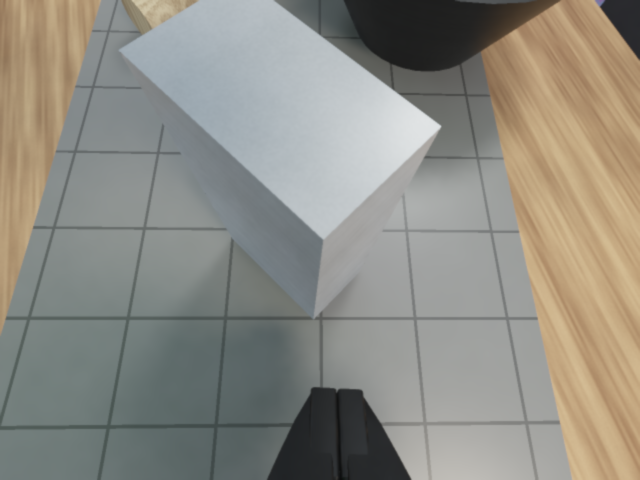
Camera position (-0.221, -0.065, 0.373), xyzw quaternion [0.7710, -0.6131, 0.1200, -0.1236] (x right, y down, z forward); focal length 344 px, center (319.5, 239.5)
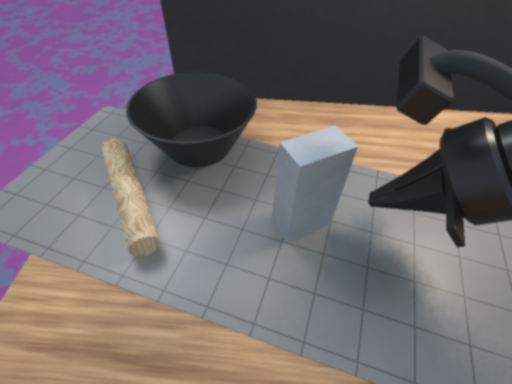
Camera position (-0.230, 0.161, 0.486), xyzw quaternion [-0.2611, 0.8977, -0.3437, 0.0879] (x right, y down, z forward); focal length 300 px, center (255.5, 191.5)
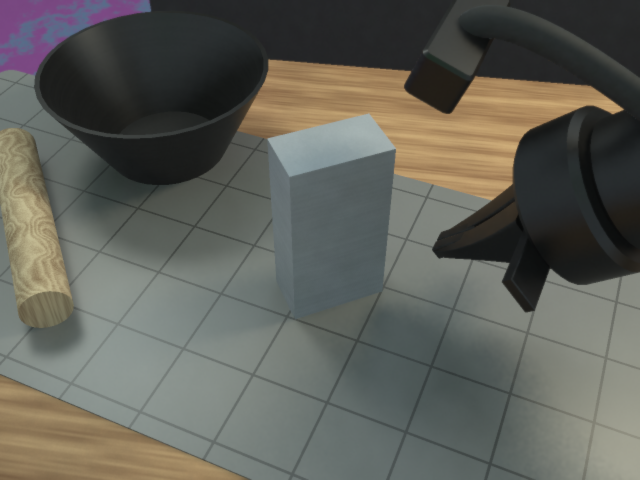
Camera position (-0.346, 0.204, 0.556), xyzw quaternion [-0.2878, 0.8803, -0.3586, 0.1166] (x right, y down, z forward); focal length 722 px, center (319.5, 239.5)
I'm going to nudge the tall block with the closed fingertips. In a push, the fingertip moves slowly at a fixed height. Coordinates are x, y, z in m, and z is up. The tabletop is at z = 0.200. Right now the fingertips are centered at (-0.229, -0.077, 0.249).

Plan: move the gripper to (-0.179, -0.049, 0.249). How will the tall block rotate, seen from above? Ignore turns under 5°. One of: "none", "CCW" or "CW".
none

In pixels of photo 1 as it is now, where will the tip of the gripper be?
(292, 240)

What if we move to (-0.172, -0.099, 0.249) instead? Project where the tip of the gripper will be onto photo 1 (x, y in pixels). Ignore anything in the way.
(423, 250)

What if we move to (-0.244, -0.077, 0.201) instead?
(320, 423)

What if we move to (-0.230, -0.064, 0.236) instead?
(299, 389)
